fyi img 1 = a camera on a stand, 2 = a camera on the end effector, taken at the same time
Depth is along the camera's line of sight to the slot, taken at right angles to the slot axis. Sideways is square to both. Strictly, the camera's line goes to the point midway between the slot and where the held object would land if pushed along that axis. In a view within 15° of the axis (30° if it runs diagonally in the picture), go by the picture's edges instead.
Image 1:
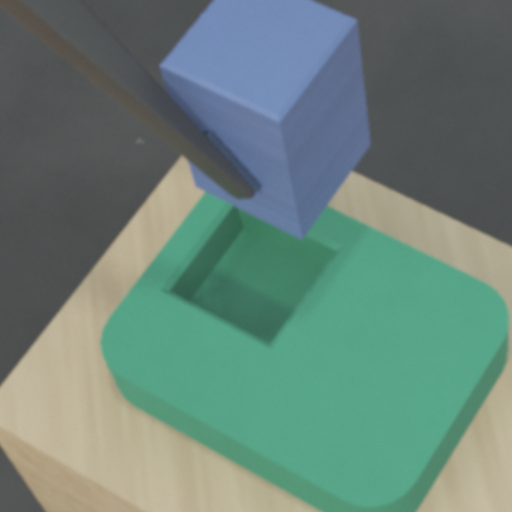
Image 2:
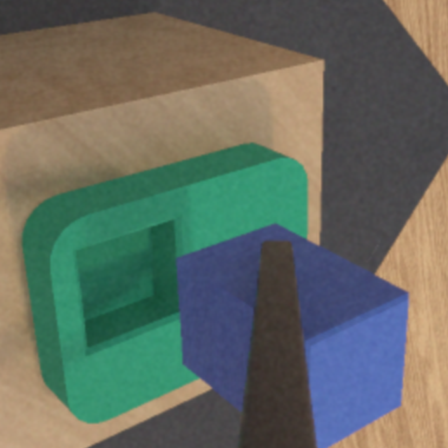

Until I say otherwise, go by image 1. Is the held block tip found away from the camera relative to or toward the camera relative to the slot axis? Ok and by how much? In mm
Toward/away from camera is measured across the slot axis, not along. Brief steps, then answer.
Image 1: tip at (283, 167), slot at (252, 267)
Image 2: tip at (227, 291), slot at (133, 285)
Let g be the gap along the axis, d the offset away from image 1's camera, and s the offset to the right in image 1
s ≈ 12.9 mm
In image 1 it looks 20.9 mm out along the axis: 0.52 g + 0.85 d - 0.03 s = 20.9
In image 2 it looks 19.6 mm out along the axis: 0.64 g - 0.77 d - 0.05 s = 19.6
Solving: g = 35.6 mm, d = 3.3 mm
Final answer: Away, 3.3 mm
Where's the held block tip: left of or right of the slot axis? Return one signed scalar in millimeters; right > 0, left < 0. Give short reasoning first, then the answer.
Tip at (283, 167), slot at (252, 267)
Gap along the axis ≈ 35.7 mm
Pushed straight in, it lands at (299, 246)
Its miss has a component of 50.8 px right
Scale that way ≈ 3.93 px/mm
Offset = 50.8 / 3.93 = 12.9 mm
Final answer: 12.9
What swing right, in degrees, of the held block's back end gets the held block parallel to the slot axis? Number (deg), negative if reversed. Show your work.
Tip at (283, 167)
30 mm back along its center line: (268, 90)
If it were straight, that would be at (268, 90)
The difference has a component of 0.0 px right
At about 4.59 px/mm, that's 0.0 / 4.59 = 0.0 mm
Its back end leans asin(0.0 / 30) = 0° that way
Final answer: 0
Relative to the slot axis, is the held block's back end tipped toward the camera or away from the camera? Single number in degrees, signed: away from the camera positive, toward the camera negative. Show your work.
If it were straight, the held block would be seen about 35° from end-on
It's seen about 35° from end-on
Its back end leans 35 - 35 = 0°
Final answer: 0
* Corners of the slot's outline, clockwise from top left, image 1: (235, 198), (335, 247), (269, 341), (168, 288)
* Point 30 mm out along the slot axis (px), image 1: (235, 203)
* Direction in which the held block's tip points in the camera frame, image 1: [0.06, 0.50, 0.86]
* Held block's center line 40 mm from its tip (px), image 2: (336, 362)
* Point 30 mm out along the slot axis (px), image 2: (193, 329)
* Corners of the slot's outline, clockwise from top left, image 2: (78, 252), (176, 220), (182, 313), (89, 350)
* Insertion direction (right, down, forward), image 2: [-0.63, -0.33, 0.71]
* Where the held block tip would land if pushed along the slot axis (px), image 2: (152, 242)
